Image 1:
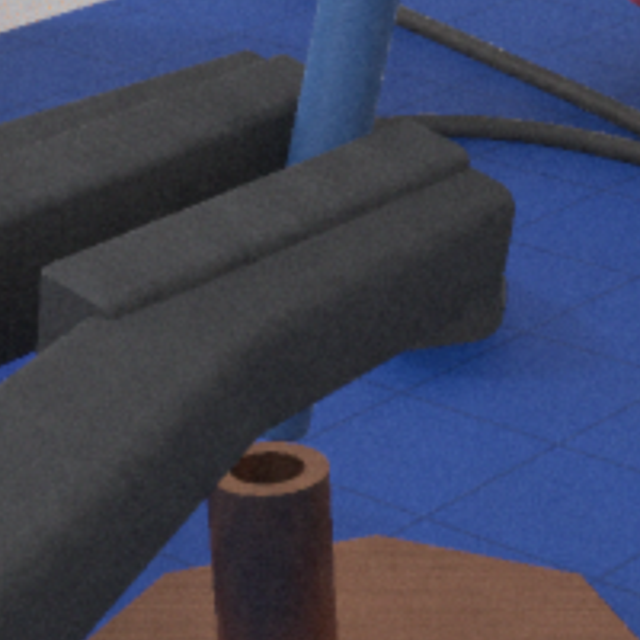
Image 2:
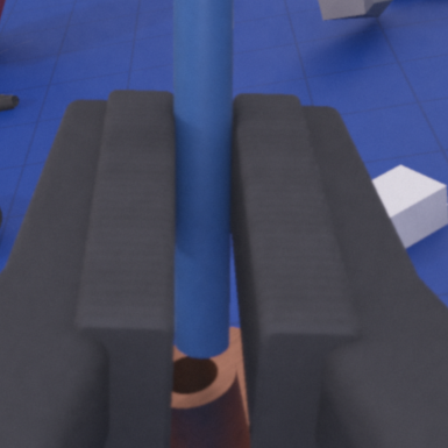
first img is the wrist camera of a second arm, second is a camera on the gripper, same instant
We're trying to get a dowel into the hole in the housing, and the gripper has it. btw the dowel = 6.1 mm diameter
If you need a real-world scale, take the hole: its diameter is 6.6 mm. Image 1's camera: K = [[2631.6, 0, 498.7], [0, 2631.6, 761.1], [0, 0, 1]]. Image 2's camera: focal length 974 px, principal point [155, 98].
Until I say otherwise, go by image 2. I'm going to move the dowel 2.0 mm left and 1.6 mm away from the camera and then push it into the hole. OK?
Not yet. Swing the dowel's back end 11 degrees left and 8 degrees towards the camera, pivoting on its leading end. Then make that move, and guide it straight in.
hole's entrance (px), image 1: [267, 467]
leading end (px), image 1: [272, 426]
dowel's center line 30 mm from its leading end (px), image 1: [342, 83]
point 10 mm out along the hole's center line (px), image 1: [260, 359]
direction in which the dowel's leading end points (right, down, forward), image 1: [-0.23, 0.83, 0.50]
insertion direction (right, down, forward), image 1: [0.01, 0.85, 0.53]
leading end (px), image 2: [202, 345]
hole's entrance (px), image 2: [190, 374]
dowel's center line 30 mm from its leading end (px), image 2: [203, 86]
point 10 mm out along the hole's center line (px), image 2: [174, 304]
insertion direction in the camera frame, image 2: [0.19, 0.89, 0.41]
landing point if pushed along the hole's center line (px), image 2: [209, 379]
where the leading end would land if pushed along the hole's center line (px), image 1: [275, 480]
